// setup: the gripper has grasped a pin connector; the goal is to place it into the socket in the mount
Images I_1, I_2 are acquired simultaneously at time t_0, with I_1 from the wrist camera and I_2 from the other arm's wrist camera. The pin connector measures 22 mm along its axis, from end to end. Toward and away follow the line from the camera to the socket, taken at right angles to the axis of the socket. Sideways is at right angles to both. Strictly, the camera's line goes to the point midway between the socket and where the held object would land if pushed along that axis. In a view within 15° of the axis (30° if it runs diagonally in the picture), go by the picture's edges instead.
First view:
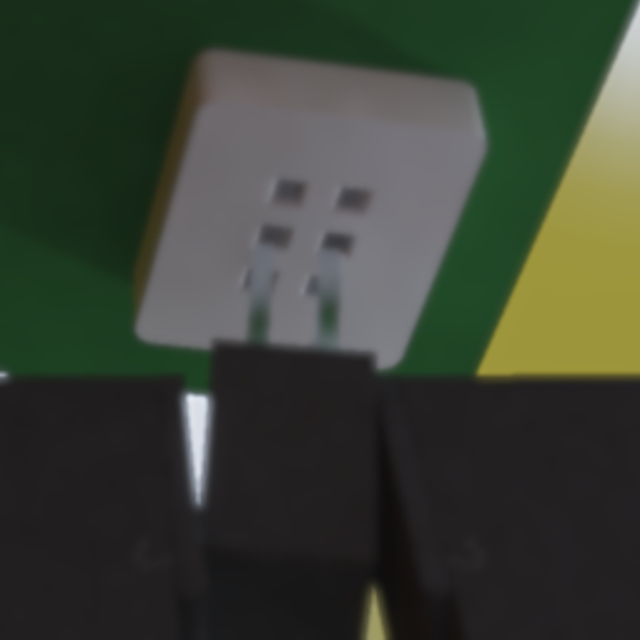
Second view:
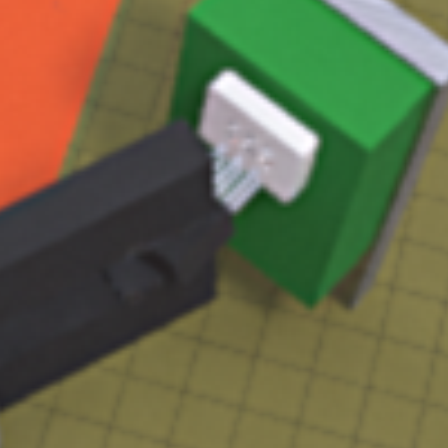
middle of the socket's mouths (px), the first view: (304, 242)
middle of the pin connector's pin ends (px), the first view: (292, 300)
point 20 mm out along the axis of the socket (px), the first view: (341, 549)
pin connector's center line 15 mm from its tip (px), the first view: (283, 524)
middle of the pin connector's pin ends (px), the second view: (241, 164)
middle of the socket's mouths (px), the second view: (249, 144)
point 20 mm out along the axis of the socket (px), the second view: (168, 225)
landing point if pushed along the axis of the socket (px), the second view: (255, 151)
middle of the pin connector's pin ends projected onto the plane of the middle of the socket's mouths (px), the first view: (287, 255)

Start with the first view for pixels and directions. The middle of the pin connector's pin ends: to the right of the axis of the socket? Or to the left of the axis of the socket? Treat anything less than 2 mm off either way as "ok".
ok

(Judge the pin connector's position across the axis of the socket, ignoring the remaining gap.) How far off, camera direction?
0.9 mm too far from the camera.

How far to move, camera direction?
0.9 mm toward the camera.

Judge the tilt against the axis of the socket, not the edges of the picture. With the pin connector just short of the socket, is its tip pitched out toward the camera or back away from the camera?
Back away from the camera

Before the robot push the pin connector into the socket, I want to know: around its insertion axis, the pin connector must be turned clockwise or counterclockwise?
Clockwise

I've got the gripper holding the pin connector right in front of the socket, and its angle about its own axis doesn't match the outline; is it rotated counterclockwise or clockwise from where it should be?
It's rotated 10° counterclockwise from where it should be.

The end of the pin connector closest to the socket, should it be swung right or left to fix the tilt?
It should be swung left.

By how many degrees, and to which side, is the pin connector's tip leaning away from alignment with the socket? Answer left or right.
6 degrees, right
